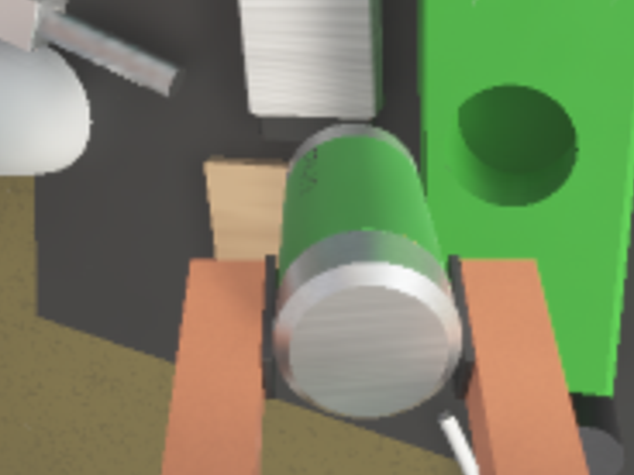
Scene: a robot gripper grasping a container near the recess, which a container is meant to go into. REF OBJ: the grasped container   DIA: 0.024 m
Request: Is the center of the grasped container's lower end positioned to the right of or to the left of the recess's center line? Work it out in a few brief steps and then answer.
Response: Leading end at (351, 181), recess at (509, 147)
Gap along the axis ≈ 27.8 mm
Pushed straight in, it lands at (385, 131)
Its miss has a component of 119.3 px to the left
Scale that way ≈ 4.85 px/mm
Offset = 119.3 / 4.85 = 24.6 mm
Answer: left
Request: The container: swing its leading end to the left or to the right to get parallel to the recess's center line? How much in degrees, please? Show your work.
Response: Leading end at (351, 181)
50 mm back along its center line: (367, 342)
If it were straight, that would be at (251, 329)
The difference has a component of 110.8 px to the right
At about 7.78 px/mm, that's 110.8 / 7.78 = 14.2 mm
Its tail end leans asin(14.2 / 50) = 16° that way, so its leading end points to the left
Answer: right, 16 degrees
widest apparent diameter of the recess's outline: 133 px
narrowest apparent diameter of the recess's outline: 122 px
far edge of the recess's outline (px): (482, 200)
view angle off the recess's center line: 21 degrees
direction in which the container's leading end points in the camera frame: [0.00, -0.44, 0.90]
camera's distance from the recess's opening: 17.2 cm
